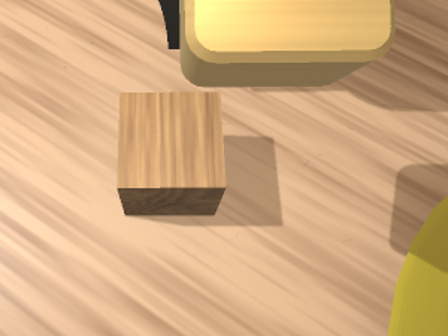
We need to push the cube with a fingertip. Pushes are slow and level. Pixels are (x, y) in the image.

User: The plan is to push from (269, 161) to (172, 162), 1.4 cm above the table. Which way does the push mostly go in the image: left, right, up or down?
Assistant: left

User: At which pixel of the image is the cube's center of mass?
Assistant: (169, 157)

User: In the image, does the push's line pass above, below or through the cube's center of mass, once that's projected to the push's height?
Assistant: Through it

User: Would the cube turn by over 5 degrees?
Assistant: No.
